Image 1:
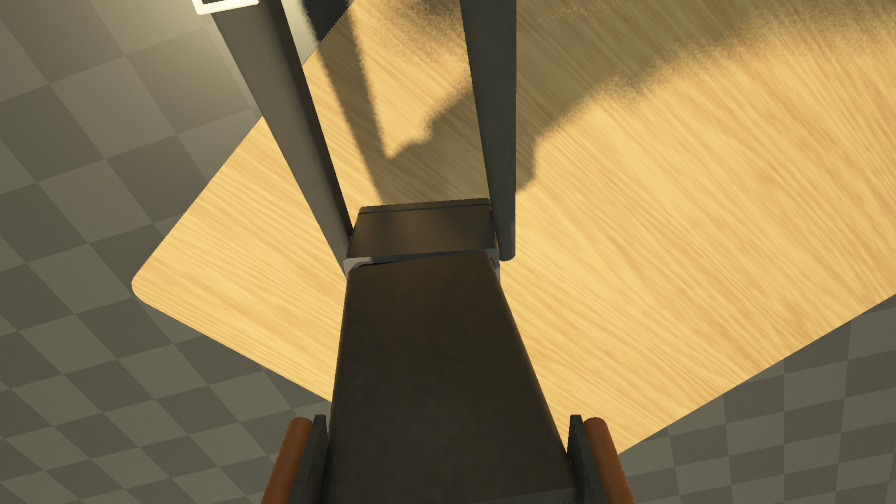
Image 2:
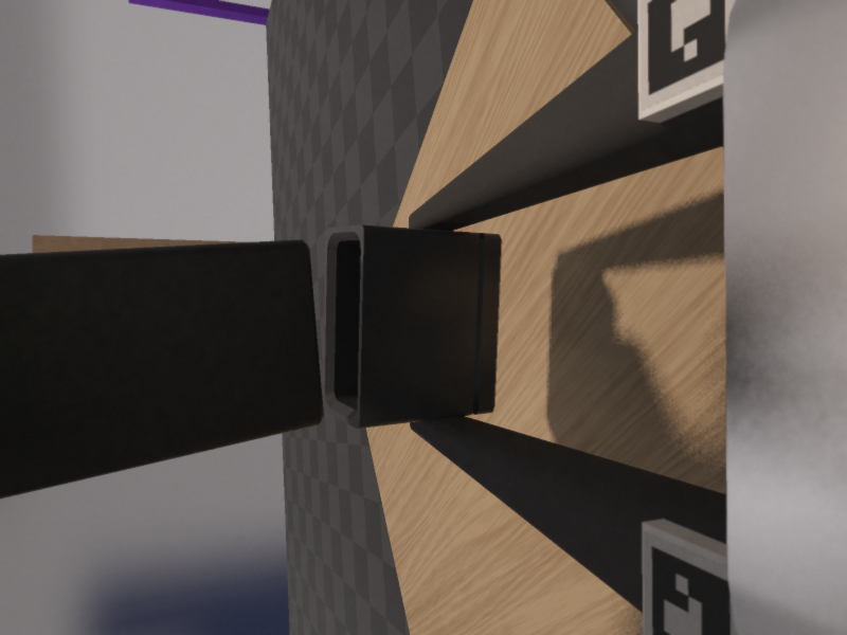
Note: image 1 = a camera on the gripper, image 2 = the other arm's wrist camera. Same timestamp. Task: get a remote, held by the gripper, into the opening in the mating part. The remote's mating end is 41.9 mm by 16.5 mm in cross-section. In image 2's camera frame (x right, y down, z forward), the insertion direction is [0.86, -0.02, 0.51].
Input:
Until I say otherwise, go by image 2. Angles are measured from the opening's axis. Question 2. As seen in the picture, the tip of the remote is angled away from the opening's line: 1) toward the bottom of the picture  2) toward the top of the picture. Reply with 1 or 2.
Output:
2

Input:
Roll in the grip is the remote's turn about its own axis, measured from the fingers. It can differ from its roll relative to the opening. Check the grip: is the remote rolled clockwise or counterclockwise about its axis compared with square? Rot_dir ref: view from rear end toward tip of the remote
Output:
Counterclockwise

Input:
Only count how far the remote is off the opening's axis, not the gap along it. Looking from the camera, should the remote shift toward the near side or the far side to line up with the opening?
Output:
Far side

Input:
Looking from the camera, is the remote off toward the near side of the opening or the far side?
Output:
Near side

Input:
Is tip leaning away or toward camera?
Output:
away

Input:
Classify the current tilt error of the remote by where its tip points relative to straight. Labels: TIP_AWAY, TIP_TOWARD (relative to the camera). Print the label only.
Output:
TIP_AWAY
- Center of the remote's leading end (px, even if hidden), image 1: (421, 282)
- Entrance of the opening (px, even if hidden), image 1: (424, 286)
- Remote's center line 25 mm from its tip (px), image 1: (426, 324)
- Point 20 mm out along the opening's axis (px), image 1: (422, 321)
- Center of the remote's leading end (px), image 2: (304, 330)
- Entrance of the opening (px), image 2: (341, 324)
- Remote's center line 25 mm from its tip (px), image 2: (193, 346)
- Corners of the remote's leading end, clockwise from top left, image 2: (285, 247), (309, 244), (324, 418), (299, 408)
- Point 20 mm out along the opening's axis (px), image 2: (264, 325)
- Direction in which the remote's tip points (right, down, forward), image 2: [0.82, -0.12, 0.56]
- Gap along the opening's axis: 13 mm
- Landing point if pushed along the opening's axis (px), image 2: (356, 329)
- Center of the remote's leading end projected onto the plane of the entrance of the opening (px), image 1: (422, 260)
